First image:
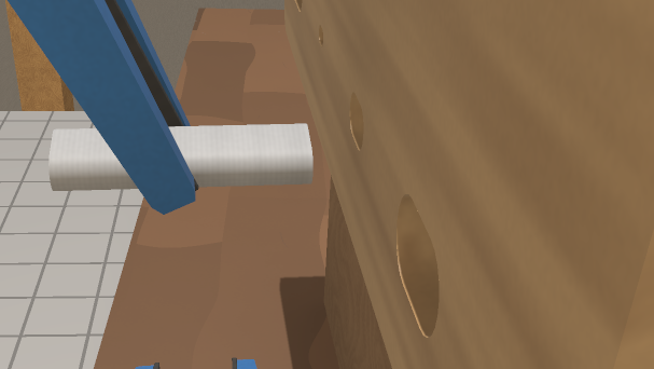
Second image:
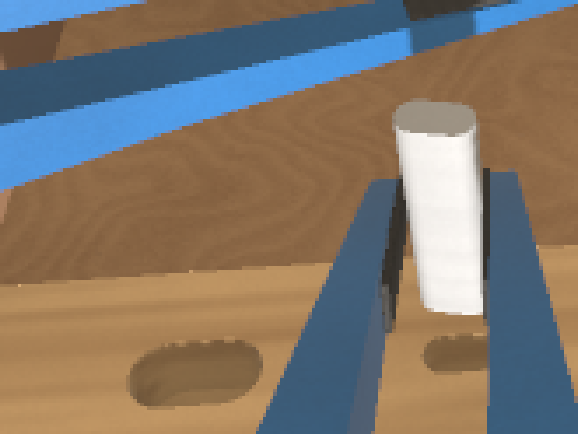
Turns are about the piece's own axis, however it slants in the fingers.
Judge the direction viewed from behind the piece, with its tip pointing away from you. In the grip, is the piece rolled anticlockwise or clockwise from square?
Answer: clockwise
